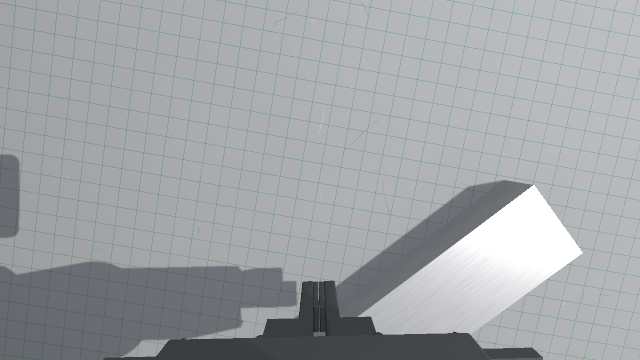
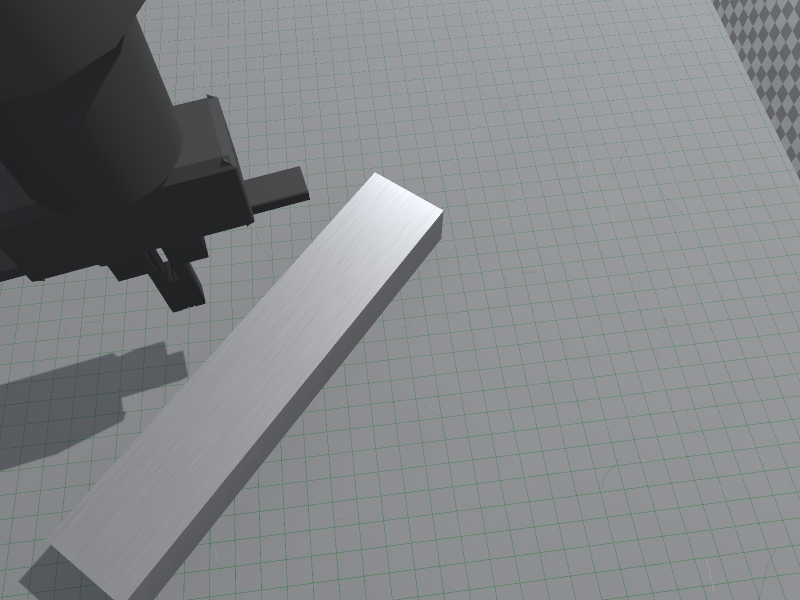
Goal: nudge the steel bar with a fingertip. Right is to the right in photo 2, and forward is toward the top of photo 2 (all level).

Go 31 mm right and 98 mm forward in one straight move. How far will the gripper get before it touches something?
All the way
